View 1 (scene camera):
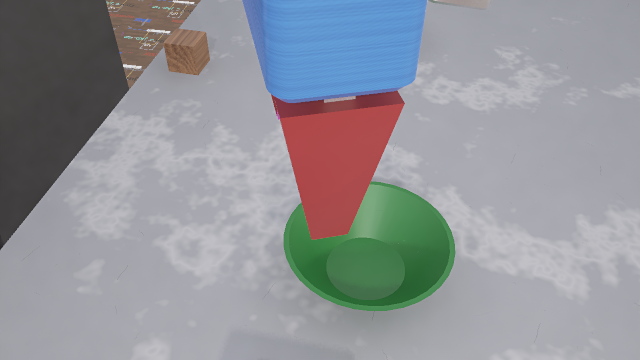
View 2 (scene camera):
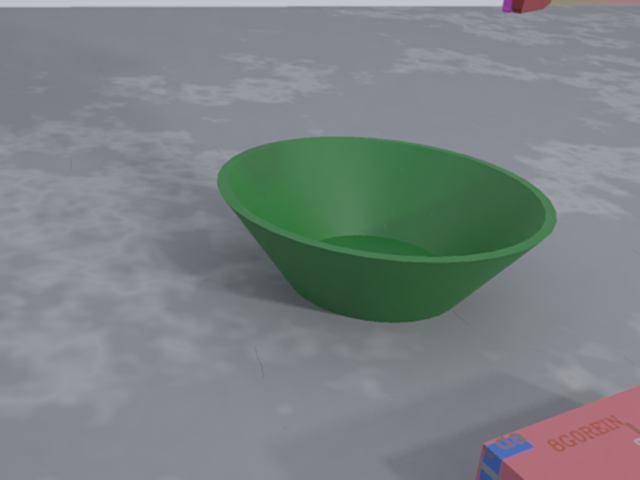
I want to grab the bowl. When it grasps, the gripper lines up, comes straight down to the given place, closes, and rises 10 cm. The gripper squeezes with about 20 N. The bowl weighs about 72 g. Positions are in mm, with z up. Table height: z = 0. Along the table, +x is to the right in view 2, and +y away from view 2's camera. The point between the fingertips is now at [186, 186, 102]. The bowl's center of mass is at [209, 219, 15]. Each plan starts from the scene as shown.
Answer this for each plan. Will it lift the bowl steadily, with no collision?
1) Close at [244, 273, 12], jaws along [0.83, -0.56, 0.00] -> No.
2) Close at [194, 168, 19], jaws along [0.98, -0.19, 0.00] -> No.
